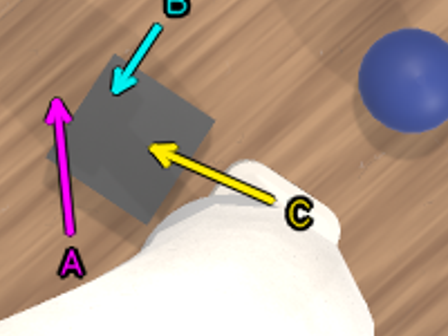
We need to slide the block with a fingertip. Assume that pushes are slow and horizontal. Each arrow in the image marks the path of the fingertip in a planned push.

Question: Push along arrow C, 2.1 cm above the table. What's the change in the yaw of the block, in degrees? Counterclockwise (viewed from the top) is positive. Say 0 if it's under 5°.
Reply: 0
